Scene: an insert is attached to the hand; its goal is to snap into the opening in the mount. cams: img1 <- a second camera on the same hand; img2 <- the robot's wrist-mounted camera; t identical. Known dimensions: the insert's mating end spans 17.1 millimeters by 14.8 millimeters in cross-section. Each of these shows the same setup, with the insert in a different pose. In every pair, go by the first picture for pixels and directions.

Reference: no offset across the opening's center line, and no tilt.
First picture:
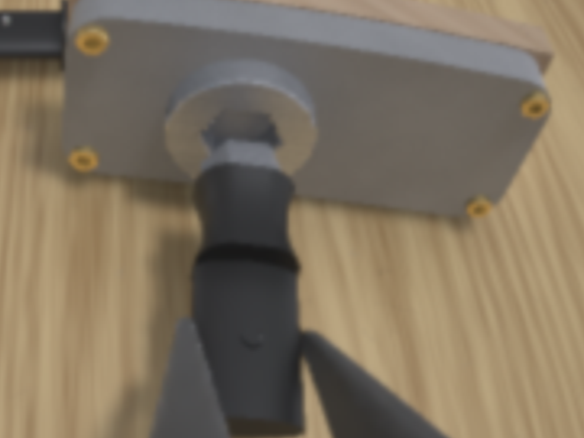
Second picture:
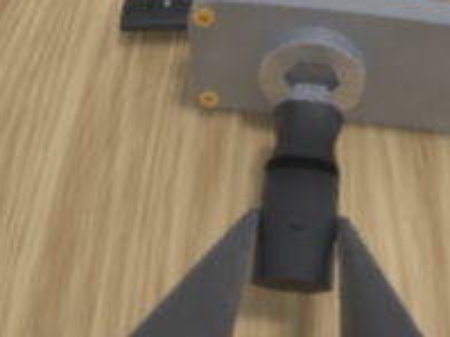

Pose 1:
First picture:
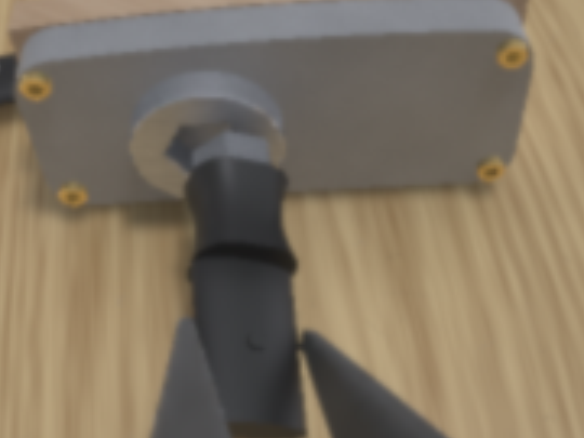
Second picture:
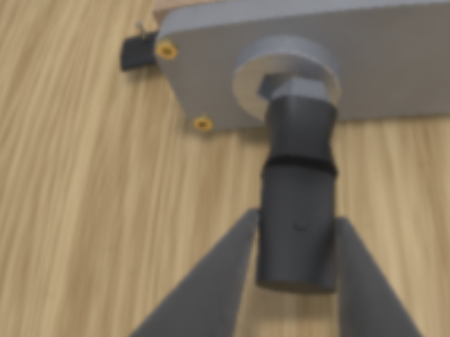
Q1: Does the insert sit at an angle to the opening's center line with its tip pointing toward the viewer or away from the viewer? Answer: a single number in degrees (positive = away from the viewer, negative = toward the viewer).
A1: -2.0

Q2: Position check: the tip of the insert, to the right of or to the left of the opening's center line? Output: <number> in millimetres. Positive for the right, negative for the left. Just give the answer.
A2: 5.3

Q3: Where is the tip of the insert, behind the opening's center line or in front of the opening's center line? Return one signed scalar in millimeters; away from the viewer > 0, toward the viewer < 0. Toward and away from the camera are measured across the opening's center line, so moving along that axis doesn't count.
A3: -1.5

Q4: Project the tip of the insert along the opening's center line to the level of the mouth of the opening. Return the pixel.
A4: (232, 146)

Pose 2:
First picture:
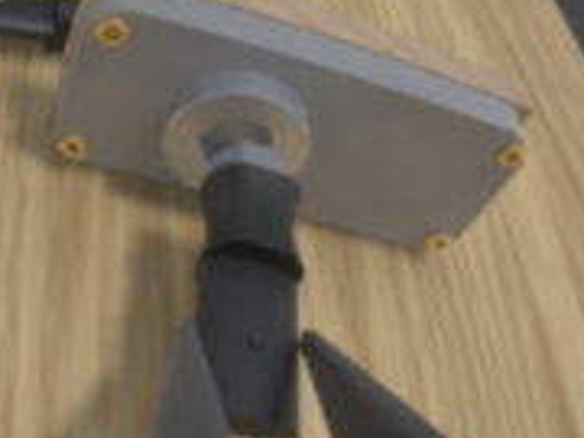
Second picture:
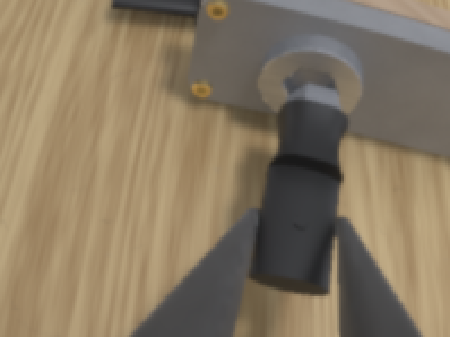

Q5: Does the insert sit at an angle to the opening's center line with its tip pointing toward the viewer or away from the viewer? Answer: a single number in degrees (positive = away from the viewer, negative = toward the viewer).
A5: 0.9

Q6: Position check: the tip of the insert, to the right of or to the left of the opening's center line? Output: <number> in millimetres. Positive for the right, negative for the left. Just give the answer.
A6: 2.6

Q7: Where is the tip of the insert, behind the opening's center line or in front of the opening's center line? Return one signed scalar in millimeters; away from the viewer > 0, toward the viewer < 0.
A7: -3.6

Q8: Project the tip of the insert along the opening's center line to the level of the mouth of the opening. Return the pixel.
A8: (248, 135)

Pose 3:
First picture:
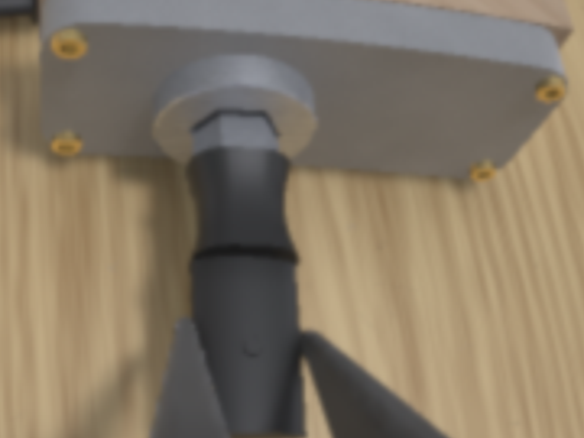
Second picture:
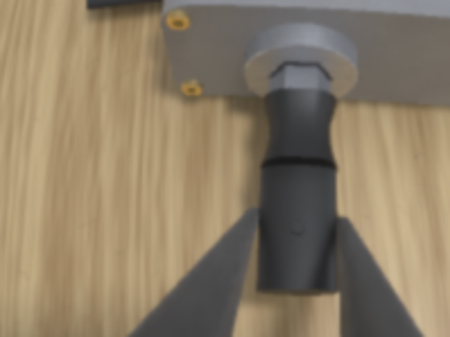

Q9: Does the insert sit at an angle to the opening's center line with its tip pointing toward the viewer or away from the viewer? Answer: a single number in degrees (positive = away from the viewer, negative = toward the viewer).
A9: 0.2

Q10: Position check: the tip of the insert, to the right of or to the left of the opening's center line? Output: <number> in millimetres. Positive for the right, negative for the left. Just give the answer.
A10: 0.0

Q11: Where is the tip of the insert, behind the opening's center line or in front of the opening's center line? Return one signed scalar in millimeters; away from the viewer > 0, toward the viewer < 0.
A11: 0.1

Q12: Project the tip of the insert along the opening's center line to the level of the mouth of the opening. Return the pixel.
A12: (235, 132)
